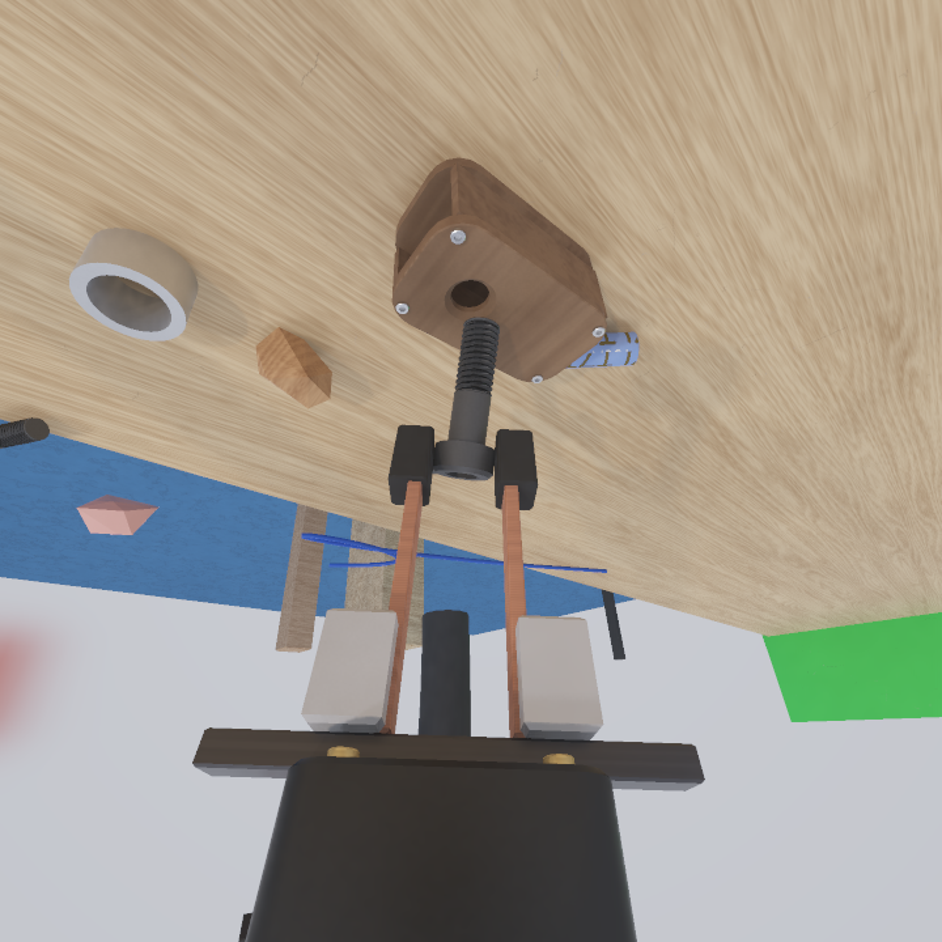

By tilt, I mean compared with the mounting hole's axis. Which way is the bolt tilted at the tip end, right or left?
Right
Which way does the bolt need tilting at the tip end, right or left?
Left
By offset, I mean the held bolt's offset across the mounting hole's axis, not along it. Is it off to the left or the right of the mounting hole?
right
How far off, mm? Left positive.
-3 mm
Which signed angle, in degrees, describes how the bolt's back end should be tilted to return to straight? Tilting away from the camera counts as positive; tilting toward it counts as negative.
-19°
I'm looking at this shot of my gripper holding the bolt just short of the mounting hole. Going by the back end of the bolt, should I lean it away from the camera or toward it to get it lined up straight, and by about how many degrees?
Toward the camera, 19°
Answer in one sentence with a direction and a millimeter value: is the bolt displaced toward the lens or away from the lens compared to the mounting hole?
It is displaced 6 mm away from the lens.
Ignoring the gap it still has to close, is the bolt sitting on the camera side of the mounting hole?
No
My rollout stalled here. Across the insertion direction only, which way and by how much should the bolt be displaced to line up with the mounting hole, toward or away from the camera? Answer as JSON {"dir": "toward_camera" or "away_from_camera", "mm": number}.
{"dir": "toward_camera", "mm": 6}
